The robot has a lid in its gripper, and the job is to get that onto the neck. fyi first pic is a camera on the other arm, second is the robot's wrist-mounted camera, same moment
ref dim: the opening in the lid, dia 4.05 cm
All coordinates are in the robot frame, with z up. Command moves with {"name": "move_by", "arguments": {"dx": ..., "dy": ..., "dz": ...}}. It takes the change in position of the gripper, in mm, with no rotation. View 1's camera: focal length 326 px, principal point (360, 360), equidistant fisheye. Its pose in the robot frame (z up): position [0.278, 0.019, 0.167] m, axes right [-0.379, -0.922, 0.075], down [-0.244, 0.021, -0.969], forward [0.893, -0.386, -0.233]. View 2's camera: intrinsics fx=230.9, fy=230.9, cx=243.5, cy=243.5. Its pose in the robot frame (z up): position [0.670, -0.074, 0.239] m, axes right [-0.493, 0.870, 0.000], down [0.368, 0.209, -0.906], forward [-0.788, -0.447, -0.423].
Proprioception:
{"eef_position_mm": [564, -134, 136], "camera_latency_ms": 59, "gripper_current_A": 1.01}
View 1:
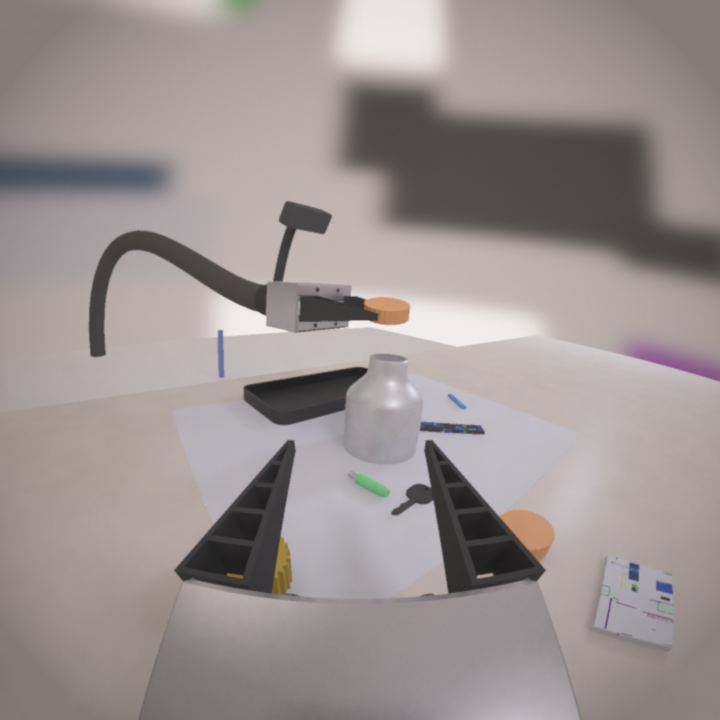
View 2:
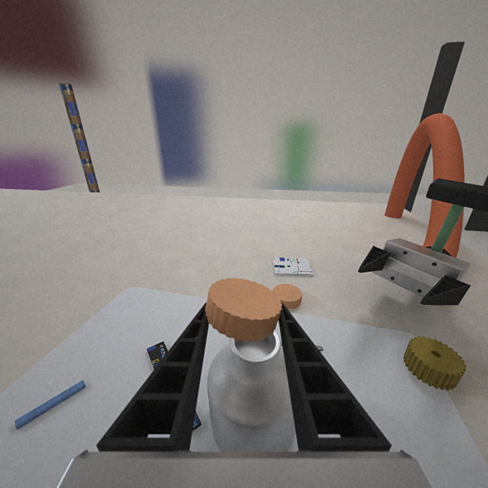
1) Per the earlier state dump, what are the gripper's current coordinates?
[564, -134, 136]

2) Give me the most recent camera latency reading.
59 ms

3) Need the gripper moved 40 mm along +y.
{"name": "move_by", "arguments": {"dx": 0, "dy": 40, "dz": 0}}
